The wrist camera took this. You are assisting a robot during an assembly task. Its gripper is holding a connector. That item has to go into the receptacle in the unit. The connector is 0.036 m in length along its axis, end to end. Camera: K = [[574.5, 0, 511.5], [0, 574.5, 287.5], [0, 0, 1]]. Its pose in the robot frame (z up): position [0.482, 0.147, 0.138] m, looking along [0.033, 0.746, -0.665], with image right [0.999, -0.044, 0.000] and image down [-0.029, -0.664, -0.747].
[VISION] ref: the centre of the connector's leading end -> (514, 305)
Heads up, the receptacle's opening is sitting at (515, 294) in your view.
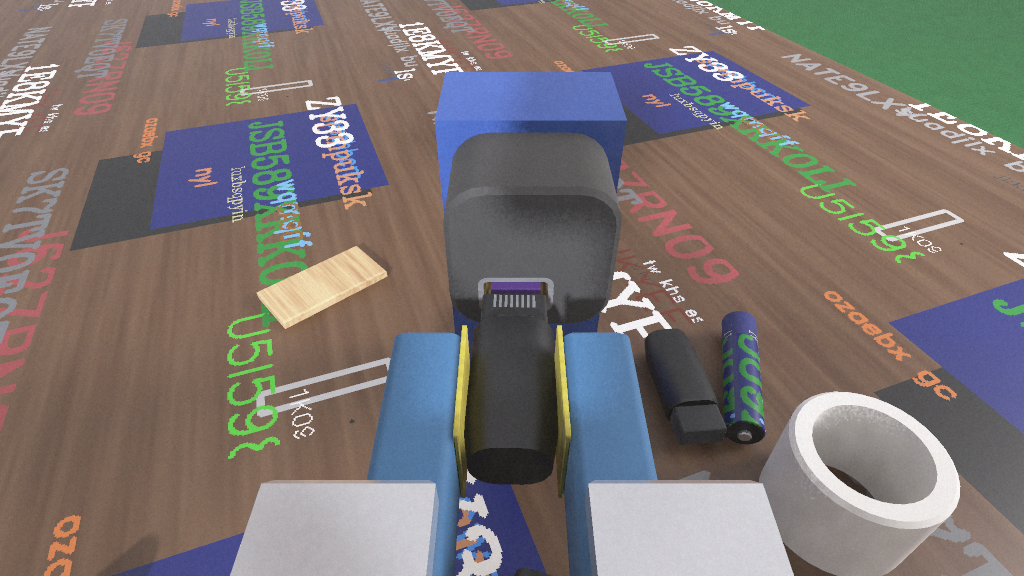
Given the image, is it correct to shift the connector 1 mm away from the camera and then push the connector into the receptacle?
Not yet. That move goes the wrong way. Move the connector 1 mm toward the camera. Then push it straight in.
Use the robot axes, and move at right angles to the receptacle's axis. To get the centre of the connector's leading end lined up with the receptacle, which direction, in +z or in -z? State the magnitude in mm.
1 mm +z
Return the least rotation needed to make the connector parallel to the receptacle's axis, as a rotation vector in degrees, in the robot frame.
[1, 0, 1]
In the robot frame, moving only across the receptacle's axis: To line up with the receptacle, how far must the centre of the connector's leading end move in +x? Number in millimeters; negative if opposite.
0
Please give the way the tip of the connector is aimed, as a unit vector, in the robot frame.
[0.07, 1.00, -0.02]
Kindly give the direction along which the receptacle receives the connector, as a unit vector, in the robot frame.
[0.04, 1.00, 0.00]
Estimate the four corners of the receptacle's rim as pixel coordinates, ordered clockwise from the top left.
(483, 281), (548, 281), (547, 307), (484, 307)
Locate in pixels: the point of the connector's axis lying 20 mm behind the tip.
(512, 384)
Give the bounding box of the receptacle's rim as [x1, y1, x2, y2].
[483, 281, 548, 307]
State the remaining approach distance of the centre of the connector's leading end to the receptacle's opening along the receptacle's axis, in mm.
2 mm
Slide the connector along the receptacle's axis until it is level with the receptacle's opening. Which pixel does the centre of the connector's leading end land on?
(514, 297)
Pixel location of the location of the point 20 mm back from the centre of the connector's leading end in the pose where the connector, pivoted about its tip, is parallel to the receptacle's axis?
(515, 386)
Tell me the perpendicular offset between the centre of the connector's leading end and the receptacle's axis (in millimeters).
1
